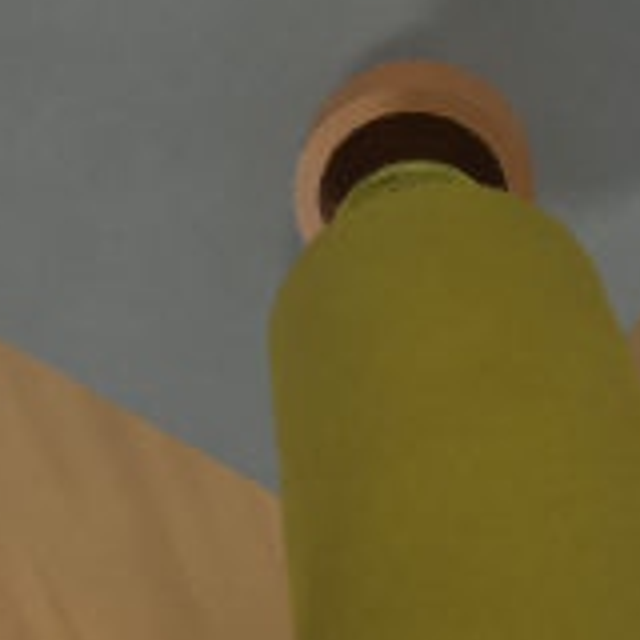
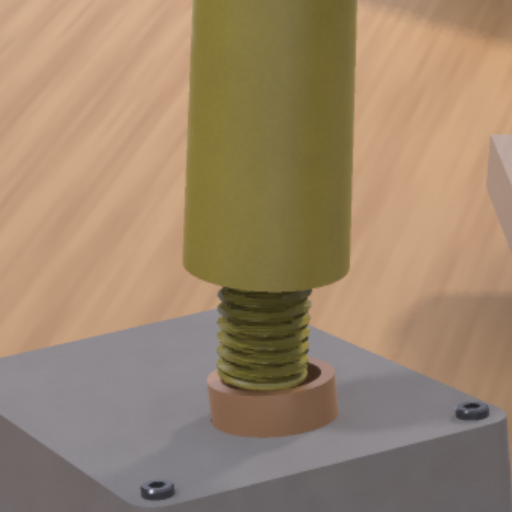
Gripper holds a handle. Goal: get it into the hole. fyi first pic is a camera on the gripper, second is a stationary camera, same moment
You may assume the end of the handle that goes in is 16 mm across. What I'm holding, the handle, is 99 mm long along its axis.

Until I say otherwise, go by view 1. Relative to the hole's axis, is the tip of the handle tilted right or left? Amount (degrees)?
Left, 7.9°
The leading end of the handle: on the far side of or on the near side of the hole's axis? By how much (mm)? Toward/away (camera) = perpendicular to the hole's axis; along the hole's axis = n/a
Far side, 3.1 mm
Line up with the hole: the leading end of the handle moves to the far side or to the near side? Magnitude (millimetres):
Near side, 3.1 mm
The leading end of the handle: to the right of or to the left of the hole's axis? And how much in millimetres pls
Right, 0.4 mm
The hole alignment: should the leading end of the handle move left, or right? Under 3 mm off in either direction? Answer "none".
none
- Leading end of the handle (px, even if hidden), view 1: (414, 236)
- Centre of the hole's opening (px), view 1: (413, 200)
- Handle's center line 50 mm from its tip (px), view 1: (491, 550)
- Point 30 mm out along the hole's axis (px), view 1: (399, 356)
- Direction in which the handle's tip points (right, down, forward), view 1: [-0.15, -0.40, 0.90]
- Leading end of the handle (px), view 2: (261, 374)
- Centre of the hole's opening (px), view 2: (270, 375)
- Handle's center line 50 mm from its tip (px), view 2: (271, 95)
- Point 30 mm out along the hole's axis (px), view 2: (254, 209)
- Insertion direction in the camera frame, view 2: [0.14, 0.97, 0.22]
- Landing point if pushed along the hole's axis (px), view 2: (262, 381)
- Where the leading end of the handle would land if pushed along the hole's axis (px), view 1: (414, 231)
